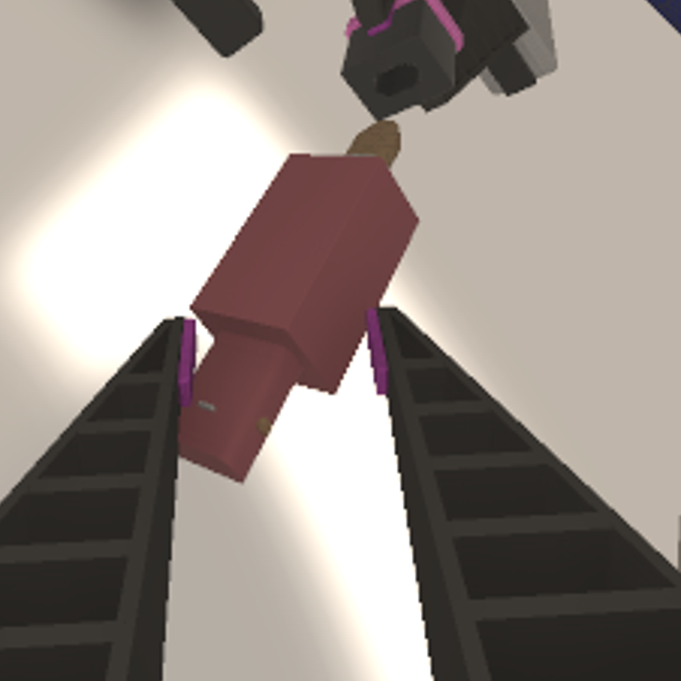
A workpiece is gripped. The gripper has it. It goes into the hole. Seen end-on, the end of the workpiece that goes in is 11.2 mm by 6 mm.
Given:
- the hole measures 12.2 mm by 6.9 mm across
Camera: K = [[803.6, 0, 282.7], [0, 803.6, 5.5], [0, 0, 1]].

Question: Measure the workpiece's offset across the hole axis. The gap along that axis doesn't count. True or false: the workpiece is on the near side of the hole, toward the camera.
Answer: True
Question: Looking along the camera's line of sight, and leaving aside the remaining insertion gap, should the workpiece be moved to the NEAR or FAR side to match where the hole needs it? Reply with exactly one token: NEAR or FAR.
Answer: FAR
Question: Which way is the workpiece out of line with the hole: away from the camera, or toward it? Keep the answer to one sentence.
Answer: It is out of line toward the camera.
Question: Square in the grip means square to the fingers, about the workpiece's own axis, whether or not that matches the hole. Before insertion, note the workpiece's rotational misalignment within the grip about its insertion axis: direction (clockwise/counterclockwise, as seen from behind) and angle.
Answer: Counterclockwise, 31°
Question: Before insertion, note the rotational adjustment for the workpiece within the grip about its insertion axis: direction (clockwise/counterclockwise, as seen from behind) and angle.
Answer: Clockwise, 31°
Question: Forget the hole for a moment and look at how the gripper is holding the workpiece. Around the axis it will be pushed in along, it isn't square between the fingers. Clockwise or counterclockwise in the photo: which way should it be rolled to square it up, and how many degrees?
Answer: clockwise, 31 degrees
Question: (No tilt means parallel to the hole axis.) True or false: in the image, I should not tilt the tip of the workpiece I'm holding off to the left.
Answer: False
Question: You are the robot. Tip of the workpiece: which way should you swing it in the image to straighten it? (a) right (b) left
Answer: b
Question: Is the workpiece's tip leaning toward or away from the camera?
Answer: It's leaning toward the camera.
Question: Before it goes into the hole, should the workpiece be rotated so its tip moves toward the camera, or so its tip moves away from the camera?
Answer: It should be rotated so its tip moves away from the camera.
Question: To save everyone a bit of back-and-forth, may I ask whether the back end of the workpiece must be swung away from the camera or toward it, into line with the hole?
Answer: Toward
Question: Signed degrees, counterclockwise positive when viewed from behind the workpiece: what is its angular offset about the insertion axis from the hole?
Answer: -9
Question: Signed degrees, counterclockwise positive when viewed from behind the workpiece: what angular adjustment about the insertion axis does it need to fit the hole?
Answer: +9
